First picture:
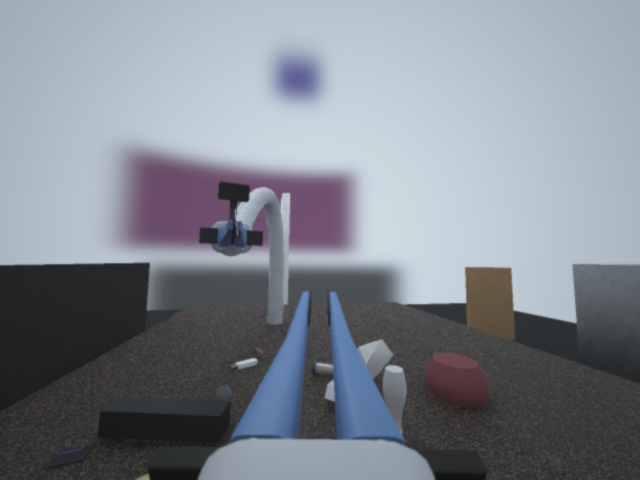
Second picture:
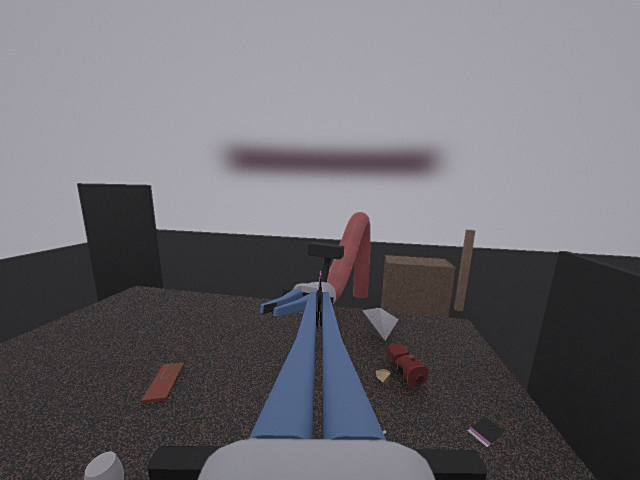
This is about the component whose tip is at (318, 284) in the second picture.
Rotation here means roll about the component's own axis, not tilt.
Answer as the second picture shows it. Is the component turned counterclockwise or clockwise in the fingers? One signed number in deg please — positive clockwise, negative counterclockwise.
+7

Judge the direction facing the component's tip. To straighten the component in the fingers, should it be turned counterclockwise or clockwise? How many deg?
7° clockwise

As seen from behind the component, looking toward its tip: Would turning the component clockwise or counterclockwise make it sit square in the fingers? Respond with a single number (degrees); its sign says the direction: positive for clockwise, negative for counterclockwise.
-7

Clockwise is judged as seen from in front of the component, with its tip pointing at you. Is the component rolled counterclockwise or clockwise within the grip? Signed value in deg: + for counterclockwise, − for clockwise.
+7
